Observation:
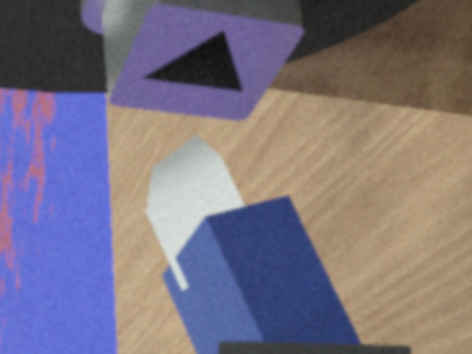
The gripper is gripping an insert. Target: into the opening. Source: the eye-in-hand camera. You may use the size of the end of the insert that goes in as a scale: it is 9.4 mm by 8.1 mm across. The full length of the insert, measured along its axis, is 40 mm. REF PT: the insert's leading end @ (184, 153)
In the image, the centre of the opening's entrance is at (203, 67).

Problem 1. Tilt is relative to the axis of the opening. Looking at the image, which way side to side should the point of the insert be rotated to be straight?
Right
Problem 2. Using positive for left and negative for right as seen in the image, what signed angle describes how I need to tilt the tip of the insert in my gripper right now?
-18.5°
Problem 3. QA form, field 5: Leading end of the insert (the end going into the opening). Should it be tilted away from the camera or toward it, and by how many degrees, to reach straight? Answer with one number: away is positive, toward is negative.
7.2°
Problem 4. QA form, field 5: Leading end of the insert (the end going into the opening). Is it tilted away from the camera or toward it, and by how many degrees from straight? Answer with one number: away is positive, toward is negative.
-7.2°
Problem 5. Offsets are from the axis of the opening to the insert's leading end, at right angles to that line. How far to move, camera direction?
1.1 mm away from the camera.
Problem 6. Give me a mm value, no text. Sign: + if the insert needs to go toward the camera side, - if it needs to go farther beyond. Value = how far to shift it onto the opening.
-1.1
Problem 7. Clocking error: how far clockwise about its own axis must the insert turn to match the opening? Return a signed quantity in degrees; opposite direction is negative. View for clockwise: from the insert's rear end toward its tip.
-1.8
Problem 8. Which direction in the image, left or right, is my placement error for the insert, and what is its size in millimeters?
Left, 2.6 mm
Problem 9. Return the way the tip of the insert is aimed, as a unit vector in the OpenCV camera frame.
[-0.42, -0.90, 0.13]
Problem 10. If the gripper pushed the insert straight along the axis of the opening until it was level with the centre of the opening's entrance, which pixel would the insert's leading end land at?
(175, 63)
